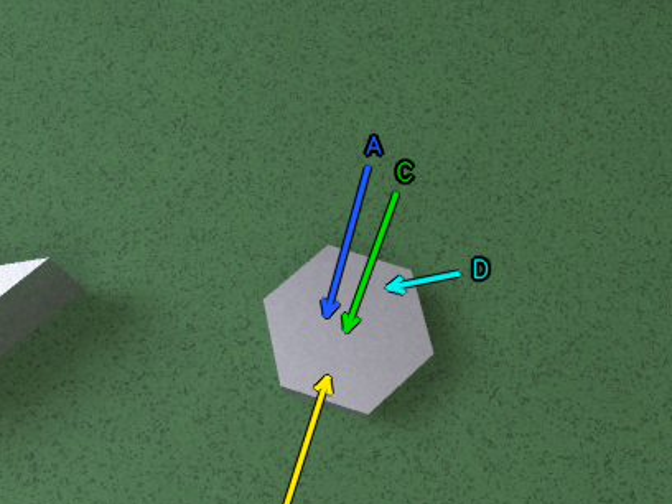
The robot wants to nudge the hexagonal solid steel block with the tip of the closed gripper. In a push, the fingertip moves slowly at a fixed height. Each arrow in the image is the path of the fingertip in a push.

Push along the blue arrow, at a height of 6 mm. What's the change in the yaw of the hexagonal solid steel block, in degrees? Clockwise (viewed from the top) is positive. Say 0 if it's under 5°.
-18

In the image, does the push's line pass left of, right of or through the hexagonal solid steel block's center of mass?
Left of it

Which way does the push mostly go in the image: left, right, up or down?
down

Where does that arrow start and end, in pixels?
From (367, 167) to (326, 315)
